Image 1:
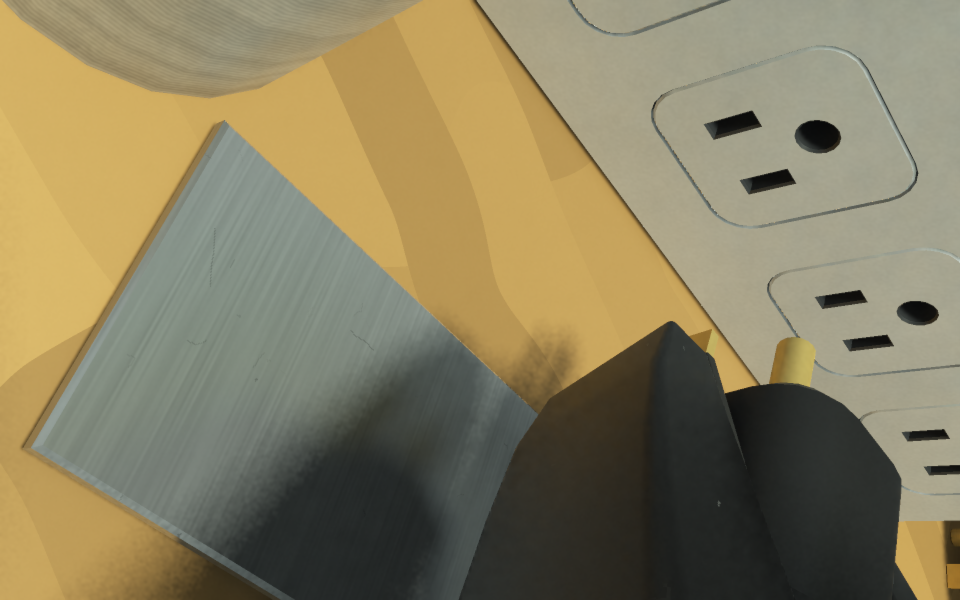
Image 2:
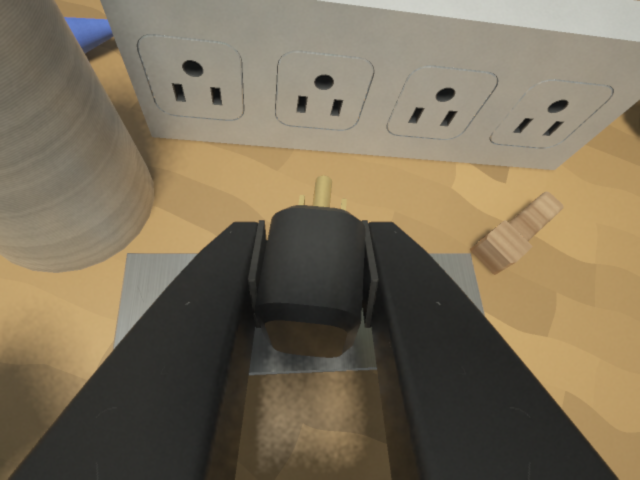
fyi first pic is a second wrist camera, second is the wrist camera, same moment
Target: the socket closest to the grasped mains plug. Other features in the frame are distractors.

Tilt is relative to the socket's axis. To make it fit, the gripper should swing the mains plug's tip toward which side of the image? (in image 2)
Left

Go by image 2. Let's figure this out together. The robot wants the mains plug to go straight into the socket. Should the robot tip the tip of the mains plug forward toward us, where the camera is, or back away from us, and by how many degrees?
Forward toward us, 4.7 degrees.

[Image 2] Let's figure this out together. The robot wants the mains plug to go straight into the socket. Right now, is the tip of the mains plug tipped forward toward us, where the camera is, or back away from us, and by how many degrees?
Back away from us, 4.7 degrees.

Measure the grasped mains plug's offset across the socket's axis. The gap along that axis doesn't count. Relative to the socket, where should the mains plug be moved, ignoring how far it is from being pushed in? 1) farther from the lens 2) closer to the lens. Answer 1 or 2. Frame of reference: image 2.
1

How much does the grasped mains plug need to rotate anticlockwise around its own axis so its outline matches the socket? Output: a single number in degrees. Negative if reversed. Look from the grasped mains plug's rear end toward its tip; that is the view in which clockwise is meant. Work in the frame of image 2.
-7.4
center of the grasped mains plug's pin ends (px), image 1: [755, 359]
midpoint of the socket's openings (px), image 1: [781, 146]
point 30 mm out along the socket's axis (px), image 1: [746, 295]
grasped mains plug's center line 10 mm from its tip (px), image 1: [742, 417]
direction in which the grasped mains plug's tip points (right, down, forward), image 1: [0.33, -0.68, 0.66]
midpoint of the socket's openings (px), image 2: [321, 95]
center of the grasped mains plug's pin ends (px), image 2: [323, 192]
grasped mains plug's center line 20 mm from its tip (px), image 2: [316, 251]
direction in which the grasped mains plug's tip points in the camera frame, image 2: [0.11, -0.87, 0.47]
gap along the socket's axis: 41.8 mm
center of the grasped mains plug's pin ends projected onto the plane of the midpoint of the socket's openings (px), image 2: [322, 87]
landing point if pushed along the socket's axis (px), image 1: [803, 138]
